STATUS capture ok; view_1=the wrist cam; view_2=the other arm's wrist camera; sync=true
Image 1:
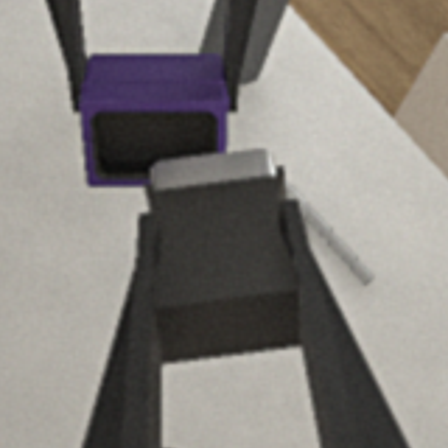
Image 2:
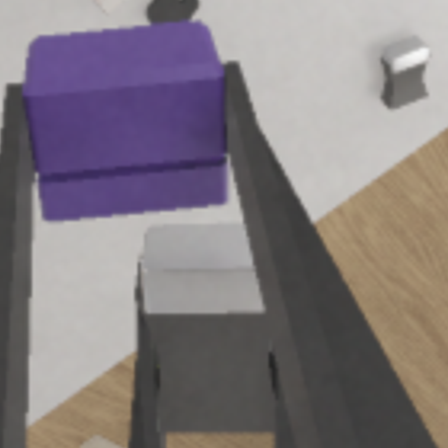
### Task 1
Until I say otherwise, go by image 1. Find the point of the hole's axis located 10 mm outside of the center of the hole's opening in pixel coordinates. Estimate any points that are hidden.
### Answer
(154, 172)
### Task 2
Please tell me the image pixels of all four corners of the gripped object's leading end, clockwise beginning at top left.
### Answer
(153, 162), (268, 146), (273, 202), (164, 216)
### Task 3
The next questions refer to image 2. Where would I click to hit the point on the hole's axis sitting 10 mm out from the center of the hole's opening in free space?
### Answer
(138, 231)
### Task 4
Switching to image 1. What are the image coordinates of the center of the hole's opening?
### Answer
(155, 146)
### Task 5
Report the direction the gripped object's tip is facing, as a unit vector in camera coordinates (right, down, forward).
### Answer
[-0.07, -0.65, 0.76]
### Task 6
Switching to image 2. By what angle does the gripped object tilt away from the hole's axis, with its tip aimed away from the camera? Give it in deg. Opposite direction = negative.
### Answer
-1.5
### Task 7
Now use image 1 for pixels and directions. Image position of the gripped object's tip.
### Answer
(215, 182)
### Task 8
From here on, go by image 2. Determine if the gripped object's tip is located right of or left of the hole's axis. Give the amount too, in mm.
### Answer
Right, 12 mm
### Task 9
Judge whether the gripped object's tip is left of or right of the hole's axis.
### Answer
Right
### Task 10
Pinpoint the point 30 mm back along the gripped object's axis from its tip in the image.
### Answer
(216, 371)
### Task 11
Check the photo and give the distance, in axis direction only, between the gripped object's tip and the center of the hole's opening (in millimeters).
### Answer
14 mm
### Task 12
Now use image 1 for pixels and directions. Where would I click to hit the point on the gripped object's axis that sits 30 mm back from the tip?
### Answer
(226, 286)
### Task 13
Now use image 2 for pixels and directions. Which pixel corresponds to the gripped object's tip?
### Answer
(207, 245)
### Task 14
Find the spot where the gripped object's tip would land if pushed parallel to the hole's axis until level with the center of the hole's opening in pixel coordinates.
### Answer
(203, 175)
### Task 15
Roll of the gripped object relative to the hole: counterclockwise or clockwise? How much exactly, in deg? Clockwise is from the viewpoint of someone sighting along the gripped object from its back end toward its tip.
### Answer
Counterclockwise, 8.0 deg
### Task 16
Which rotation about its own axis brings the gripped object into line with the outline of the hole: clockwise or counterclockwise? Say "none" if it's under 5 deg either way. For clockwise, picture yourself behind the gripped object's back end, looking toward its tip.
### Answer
Clockwise
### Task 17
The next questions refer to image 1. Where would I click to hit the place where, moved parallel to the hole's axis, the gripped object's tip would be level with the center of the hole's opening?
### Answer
(212, 145)
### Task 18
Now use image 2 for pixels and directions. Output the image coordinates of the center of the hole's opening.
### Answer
(133, 181)
